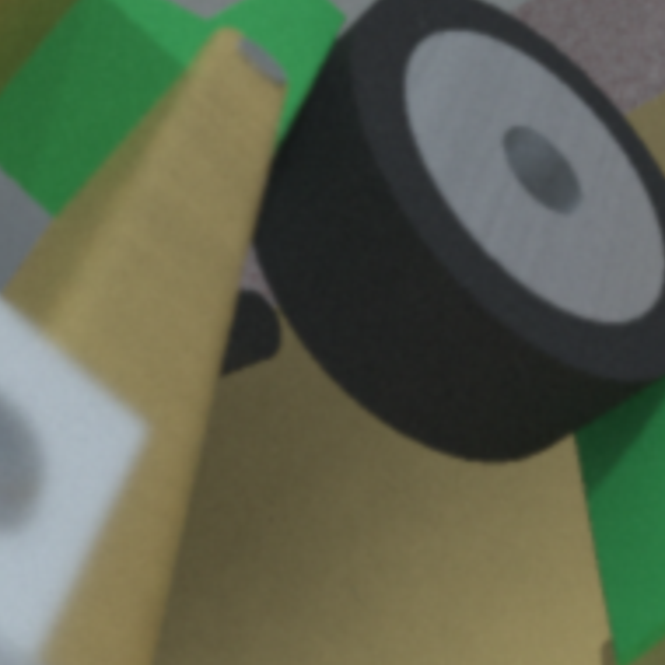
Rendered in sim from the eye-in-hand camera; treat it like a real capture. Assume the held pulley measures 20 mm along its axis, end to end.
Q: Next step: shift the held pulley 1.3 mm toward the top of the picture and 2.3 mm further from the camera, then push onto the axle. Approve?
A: Not yet. Swing the held pulley's back end 13 degrees toward the bottom of the picture and 5 degrees further from the camera, pivoting on its leading end. Then make that move, and guide it straight on.
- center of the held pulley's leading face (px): (424, 265)
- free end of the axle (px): (255, 324)
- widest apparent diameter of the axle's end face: 76 px
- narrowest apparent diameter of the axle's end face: 49 px
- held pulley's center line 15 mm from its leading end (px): (513, 194)
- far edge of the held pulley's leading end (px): (527, 216)
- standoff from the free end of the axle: 28.4 mm
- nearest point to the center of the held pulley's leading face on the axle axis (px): (429, 251)
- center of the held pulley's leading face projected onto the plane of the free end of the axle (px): (248, 338)
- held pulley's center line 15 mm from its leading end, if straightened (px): (533, 218)
